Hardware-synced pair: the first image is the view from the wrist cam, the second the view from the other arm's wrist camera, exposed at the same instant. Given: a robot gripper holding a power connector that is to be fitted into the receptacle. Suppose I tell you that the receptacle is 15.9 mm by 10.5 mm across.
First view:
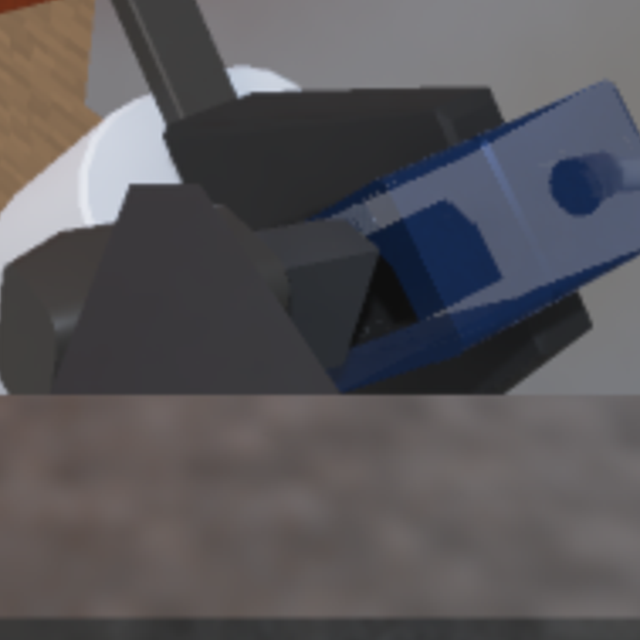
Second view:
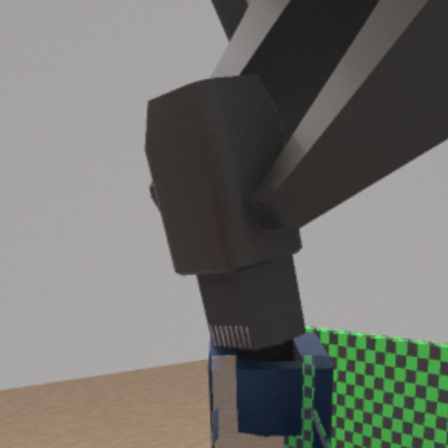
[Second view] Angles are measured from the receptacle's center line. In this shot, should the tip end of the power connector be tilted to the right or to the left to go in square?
It should be tilted to the left.
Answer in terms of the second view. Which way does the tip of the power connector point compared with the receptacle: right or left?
Right
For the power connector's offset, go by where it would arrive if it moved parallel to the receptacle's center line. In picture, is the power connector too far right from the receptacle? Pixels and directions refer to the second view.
No
